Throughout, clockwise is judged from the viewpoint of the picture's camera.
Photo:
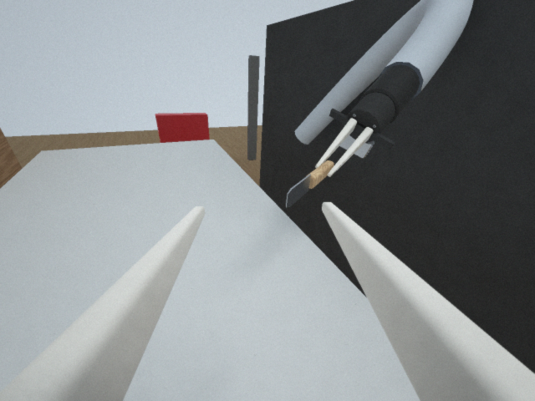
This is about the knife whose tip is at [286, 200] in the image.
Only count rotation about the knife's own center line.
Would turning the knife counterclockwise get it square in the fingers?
no
